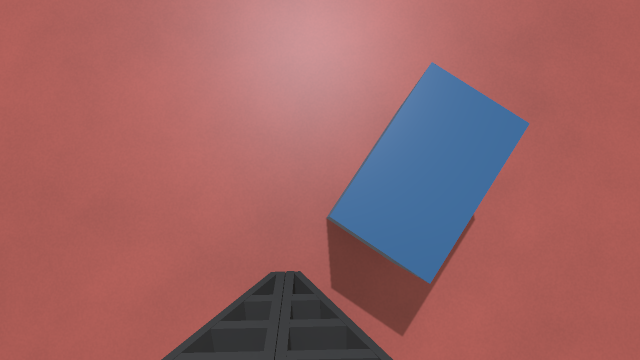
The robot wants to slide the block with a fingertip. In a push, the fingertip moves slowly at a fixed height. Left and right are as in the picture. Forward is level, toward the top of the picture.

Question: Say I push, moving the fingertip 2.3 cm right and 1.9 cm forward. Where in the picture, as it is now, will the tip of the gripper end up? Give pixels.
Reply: (363, 215)

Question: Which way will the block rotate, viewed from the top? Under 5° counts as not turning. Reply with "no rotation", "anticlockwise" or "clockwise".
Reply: no rotation

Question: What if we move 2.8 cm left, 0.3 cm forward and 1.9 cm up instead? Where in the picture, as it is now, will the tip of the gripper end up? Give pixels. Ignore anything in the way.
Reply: (163, 282)

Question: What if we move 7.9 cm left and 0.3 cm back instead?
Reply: (14, 292)

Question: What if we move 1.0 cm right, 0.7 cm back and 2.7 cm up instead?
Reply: (318, 334)

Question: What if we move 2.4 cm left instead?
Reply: (204, 282)
